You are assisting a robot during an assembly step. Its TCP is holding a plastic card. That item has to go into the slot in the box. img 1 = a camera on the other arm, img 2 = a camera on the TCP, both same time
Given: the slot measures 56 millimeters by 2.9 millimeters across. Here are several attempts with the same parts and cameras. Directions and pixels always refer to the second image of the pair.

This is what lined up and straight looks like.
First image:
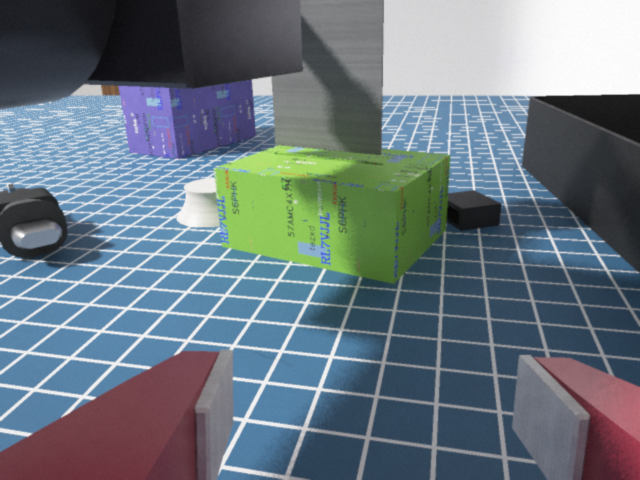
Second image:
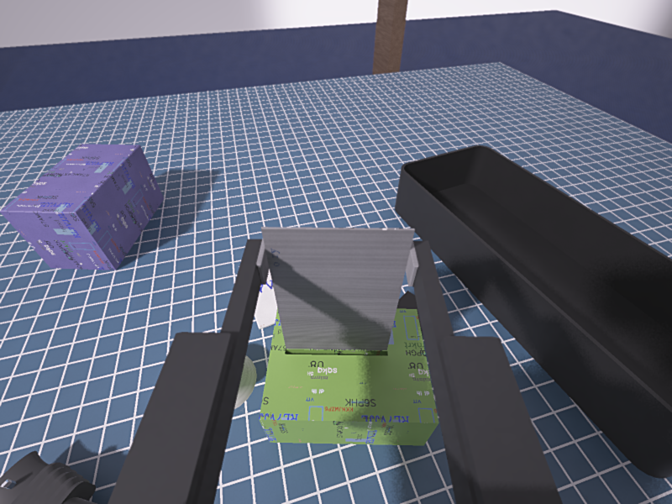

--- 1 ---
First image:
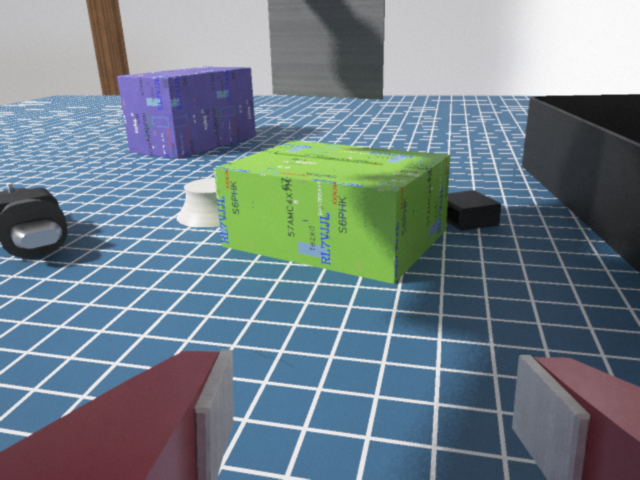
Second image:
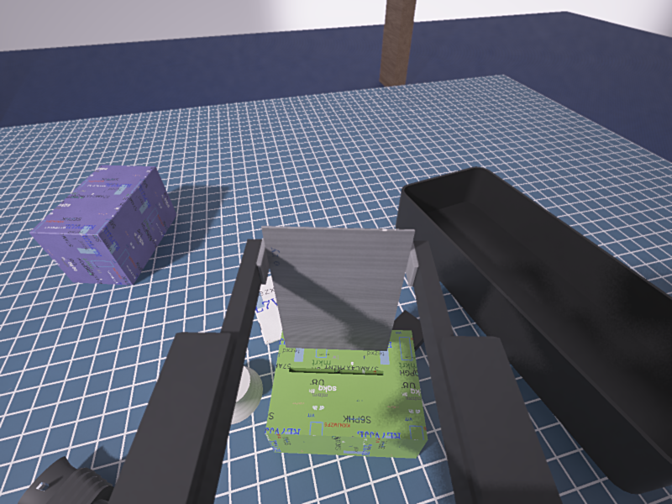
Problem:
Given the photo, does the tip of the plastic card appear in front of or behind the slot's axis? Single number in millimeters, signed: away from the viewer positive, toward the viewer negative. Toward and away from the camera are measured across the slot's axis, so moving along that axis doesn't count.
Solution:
0.0

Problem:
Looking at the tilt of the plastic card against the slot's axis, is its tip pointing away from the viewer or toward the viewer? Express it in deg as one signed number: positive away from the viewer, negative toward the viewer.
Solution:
0.0

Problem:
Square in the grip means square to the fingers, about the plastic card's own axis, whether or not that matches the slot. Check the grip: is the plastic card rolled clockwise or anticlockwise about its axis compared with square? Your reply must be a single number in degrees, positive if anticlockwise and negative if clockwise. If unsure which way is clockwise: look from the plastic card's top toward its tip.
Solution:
-1.1

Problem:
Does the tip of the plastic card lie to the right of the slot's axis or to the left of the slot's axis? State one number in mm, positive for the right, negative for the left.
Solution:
0.2

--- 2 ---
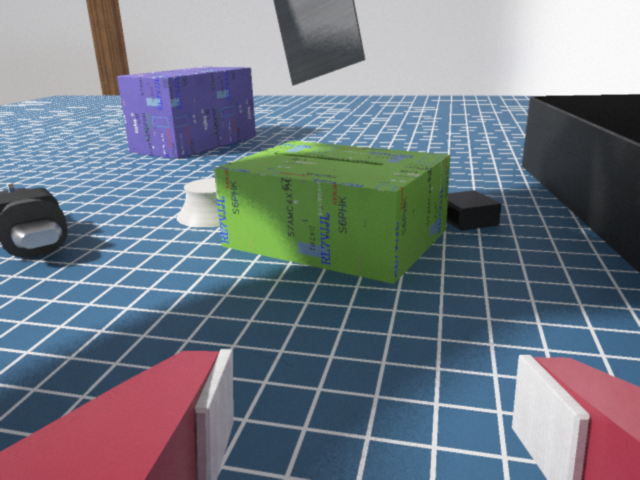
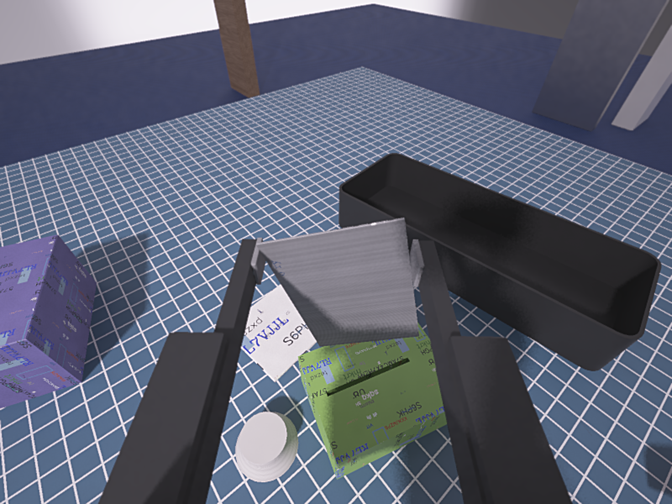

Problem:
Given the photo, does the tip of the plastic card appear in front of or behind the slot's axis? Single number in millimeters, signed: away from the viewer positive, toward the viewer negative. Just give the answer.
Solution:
2.5

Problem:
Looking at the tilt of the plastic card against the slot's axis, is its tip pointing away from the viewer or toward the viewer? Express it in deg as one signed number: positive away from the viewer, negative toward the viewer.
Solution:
6.1

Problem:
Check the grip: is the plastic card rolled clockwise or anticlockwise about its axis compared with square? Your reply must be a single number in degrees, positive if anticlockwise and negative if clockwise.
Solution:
0.4

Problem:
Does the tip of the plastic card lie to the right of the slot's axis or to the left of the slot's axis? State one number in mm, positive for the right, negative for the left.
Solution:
-3.8
